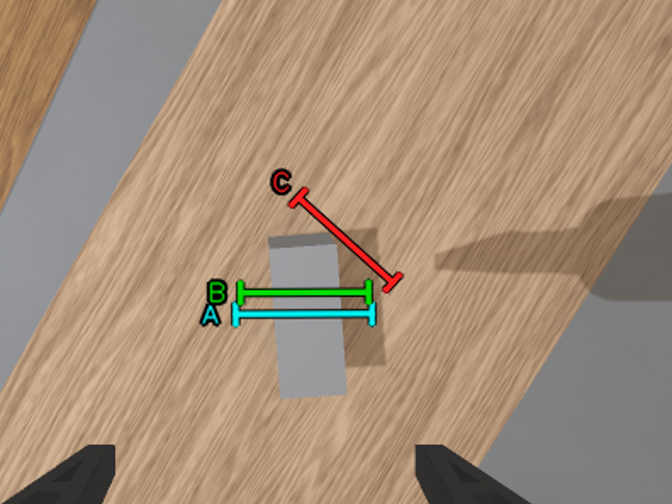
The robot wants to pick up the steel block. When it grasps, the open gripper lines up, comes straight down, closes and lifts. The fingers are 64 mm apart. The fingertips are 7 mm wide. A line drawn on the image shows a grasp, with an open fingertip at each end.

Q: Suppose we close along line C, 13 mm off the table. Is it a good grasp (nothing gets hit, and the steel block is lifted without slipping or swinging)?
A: No.
